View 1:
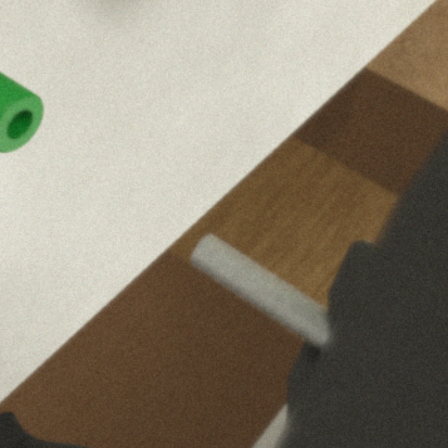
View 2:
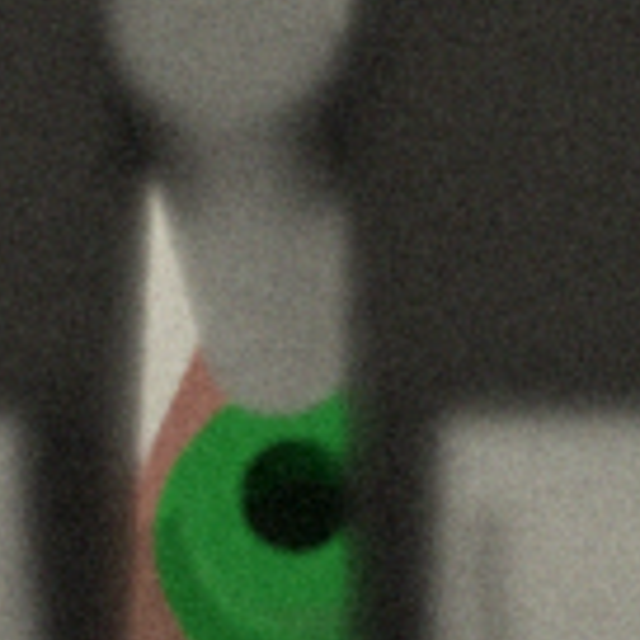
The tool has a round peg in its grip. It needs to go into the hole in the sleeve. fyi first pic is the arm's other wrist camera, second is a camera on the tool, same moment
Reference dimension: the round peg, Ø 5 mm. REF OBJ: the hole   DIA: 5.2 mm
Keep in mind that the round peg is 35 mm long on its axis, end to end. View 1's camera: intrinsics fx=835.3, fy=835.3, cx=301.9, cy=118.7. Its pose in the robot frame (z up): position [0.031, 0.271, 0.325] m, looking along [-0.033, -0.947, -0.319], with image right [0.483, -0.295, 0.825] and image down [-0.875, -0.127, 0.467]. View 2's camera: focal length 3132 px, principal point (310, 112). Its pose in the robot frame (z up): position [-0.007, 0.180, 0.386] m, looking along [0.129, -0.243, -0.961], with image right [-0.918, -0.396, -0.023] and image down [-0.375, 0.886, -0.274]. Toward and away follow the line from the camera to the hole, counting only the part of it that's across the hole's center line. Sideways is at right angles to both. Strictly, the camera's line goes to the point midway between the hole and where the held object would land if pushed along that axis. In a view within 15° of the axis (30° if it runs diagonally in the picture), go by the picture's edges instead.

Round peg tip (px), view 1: (202, 249)
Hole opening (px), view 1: (20, 124)
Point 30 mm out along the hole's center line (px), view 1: (170, 223)
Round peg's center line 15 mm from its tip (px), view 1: (290, 307)
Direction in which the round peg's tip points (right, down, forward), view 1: [-0.82, -0.47, 0.32]
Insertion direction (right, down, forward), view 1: [-0.82, -0.47, 0.32]
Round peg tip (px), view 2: (278, 340)
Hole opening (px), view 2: (296, 495)
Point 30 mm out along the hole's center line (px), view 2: (273, 360)
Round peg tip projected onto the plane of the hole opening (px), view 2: (305, 508)
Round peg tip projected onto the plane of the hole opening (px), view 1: (16, 127)
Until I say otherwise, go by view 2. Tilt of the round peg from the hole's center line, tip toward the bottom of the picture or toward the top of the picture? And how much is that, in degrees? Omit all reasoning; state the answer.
0°
